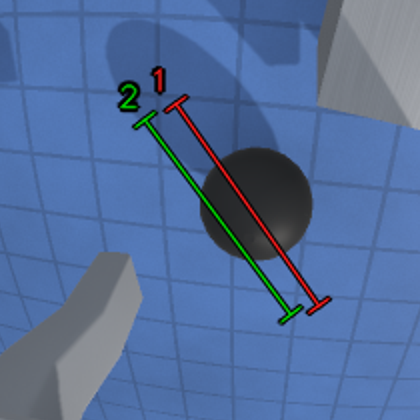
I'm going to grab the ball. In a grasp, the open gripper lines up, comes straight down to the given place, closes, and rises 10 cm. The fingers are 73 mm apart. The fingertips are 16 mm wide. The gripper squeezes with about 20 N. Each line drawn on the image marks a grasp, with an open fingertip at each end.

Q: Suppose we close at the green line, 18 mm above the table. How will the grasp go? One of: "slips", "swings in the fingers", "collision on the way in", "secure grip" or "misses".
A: secure grip
